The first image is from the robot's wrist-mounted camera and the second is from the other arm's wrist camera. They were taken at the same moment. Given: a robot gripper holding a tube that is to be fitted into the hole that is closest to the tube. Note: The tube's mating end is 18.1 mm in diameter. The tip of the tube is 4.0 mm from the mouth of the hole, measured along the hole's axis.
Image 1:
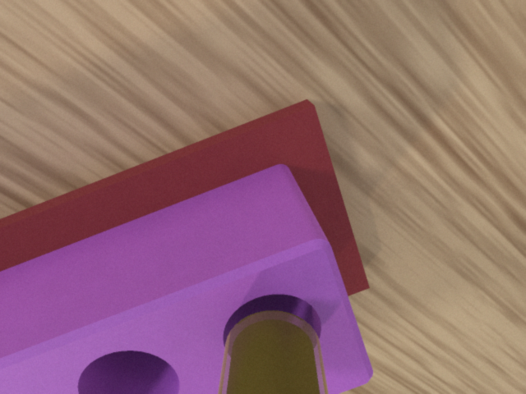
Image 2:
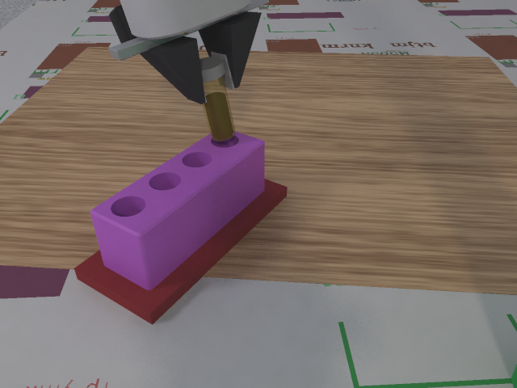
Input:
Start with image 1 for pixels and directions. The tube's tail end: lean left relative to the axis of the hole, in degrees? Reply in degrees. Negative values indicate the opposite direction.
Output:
8

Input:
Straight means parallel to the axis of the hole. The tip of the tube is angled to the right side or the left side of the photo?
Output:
It is angled to the right side.

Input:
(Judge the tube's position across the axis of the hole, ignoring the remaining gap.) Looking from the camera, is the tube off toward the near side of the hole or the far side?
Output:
Near side

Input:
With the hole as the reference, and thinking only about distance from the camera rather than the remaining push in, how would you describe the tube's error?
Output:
Closer to the camera than the target

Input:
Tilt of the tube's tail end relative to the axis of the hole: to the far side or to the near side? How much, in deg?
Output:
5 degrees to the near side

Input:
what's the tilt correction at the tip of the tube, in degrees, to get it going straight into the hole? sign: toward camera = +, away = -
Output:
+5°
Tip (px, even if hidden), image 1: (272, 346)
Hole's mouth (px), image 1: (272, 334)
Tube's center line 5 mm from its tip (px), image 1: (272, 366)
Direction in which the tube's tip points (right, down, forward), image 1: [0.02, -0.35, 0.94]
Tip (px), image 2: (223, 135)
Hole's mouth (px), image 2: (224, 140)
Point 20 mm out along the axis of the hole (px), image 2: (223, 115)
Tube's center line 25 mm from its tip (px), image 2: (215, 104)
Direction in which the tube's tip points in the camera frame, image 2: [0.16, 0.79, 0.59]
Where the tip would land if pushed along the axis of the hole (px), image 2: (223, 140)
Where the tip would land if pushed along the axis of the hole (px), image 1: (269, 332)

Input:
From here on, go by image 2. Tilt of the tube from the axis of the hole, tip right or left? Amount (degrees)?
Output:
9 degrees right

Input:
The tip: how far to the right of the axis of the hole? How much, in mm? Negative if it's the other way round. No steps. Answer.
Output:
-0.9
